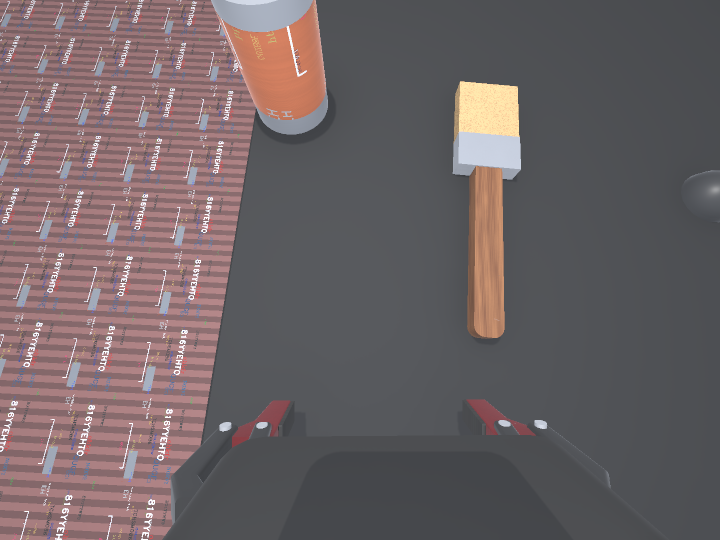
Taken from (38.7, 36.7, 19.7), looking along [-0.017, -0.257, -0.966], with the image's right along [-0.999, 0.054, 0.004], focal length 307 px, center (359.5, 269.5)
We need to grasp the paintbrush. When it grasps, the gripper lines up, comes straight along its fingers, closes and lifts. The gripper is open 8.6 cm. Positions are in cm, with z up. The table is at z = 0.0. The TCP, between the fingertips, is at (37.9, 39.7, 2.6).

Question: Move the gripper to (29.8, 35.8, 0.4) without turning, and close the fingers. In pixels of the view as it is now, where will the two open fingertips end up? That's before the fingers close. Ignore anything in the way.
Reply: (433, 328) and (571, 327)

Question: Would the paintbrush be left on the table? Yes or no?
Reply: No
